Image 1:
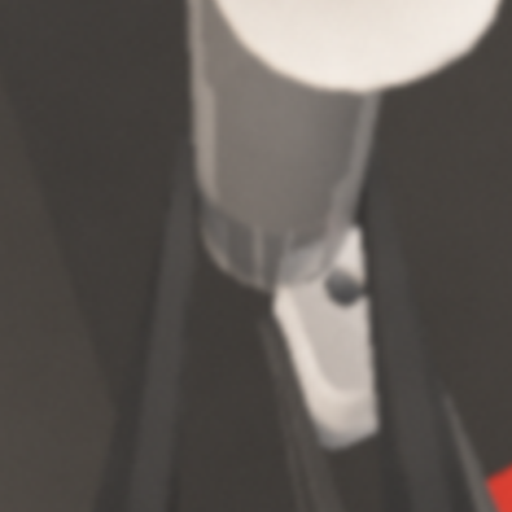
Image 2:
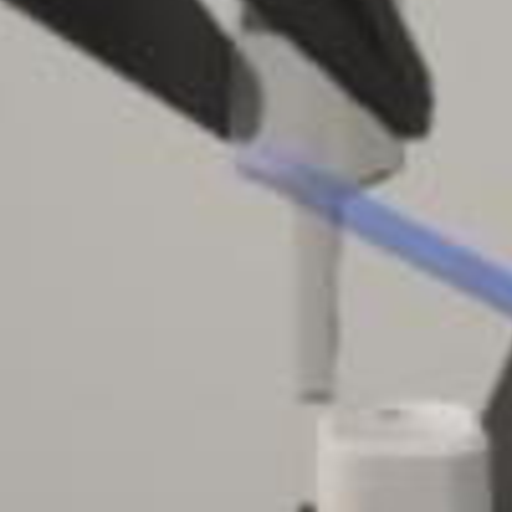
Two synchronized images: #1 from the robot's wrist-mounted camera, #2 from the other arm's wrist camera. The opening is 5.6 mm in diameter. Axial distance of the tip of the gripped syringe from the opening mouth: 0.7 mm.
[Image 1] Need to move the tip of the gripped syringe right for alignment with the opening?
Yes
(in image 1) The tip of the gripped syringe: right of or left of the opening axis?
Left
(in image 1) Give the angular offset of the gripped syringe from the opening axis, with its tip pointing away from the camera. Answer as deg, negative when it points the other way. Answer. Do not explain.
0
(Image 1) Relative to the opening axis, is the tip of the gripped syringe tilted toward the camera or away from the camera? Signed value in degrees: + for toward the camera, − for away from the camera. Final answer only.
0
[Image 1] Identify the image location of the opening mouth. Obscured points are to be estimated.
(344, 285)
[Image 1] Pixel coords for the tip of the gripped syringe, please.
(270, 275)
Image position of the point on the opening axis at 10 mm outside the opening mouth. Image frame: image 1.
(350, 259)
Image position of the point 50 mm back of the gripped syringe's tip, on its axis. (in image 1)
(284, 106)
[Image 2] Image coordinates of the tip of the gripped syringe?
(315, 398)
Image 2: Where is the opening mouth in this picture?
(404, 414)
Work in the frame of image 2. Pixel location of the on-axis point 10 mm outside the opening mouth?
(403, 314)
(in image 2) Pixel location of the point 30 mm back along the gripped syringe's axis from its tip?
(316, 116)
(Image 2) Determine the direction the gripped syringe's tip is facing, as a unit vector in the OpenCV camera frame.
[0.00, 0.99, -0.14]
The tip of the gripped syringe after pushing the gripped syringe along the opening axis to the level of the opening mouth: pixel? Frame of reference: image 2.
(315, 405)
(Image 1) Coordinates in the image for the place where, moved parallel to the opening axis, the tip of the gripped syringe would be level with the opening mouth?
(270, 277)
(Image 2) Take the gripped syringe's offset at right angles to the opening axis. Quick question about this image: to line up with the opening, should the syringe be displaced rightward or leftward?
It should be displaced rightward.
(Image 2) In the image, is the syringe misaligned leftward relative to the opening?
Yes
